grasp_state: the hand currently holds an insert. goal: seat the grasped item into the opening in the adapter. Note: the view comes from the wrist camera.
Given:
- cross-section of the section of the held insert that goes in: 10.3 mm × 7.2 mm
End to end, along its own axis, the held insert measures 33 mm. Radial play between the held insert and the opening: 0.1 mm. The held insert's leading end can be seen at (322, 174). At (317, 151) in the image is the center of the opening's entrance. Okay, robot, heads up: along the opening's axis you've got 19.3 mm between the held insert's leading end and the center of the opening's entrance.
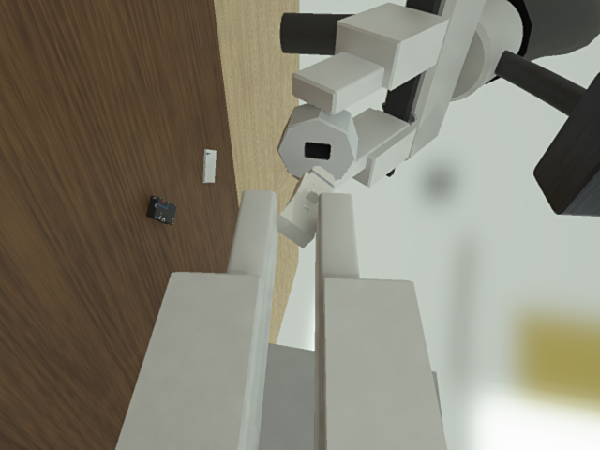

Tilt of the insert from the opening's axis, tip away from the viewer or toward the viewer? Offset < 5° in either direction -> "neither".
neither
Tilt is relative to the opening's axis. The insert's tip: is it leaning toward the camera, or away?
away
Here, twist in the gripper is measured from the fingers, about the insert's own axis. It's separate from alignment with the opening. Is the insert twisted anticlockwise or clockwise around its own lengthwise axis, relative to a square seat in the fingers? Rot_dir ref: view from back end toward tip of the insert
clockwise
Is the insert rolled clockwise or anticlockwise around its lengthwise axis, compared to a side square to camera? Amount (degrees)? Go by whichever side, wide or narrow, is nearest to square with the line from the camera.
10° clockwise
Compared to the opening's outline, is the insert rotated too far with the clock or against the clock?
with
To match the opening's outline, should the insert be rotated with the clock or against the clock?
against
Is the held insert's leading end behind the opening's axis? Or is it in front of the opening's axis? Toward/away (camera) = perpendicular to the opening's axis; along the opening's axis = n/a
in front
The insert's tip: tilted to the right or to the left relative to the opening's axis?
right
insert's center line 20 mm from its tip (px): (305, 207)
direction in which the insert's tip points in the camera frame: [0.34, -0.64, 0.68]
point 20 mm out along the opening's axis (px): (310, 181)
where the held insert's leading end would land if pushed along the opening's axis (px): (328, 145)
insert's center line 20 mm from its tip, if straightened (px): (315, 211)
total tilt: 11°
